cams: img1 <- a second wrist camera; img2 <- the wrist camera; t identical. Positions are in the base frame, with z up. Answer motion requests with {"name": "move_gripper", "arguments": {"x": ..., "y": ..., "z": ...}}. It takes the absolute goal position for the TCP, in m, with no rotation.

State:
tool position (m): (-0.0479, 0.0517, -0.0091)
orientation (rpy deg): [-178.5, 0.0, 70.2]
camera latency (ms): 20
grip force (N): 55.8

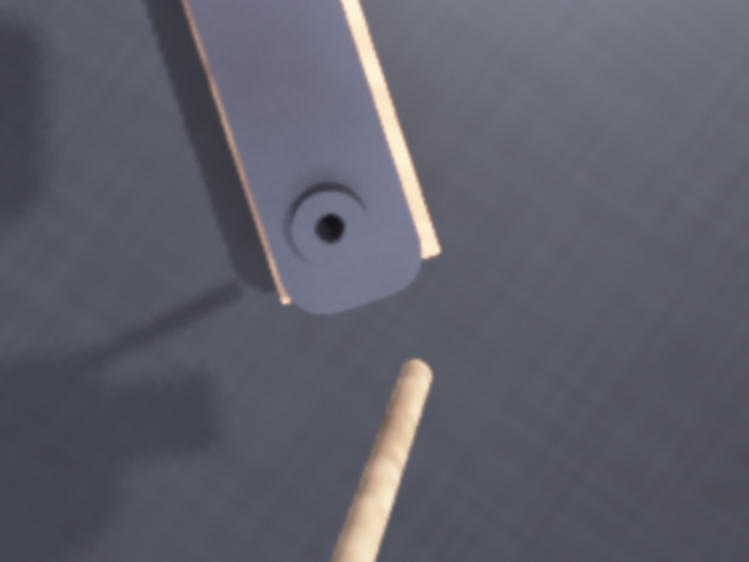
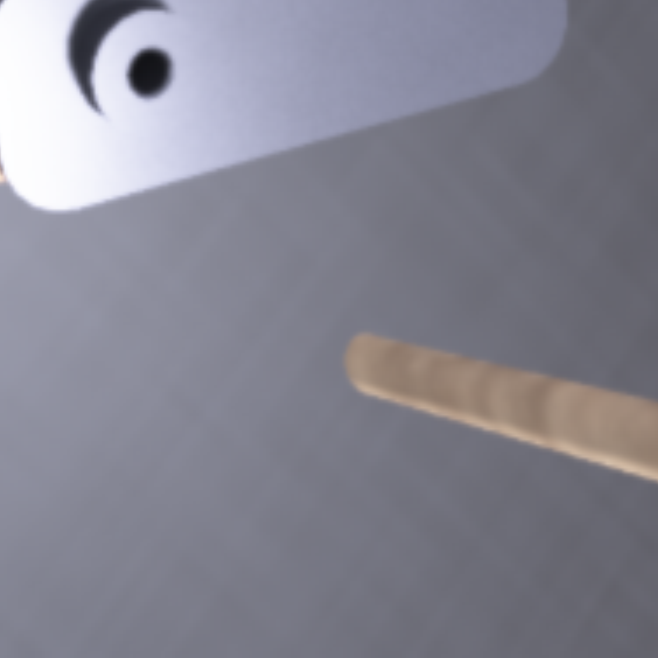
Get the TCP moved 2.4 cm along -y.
{"name": "move_gripper", "arguments": {"x": -0.0479, "y": 0.0277, "z": -0.0091}}
